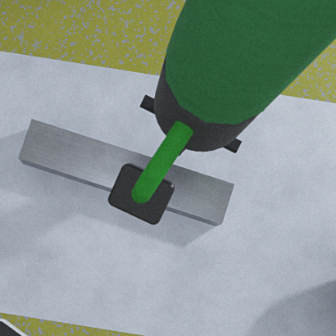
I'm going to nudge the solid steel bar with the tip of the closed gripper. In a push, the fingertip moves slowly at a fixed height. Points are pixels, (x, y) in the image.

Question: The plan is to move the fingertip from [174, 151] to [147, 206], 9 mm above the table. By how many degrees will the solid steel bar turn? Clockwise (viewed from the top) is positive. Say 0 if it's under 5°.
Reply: 24
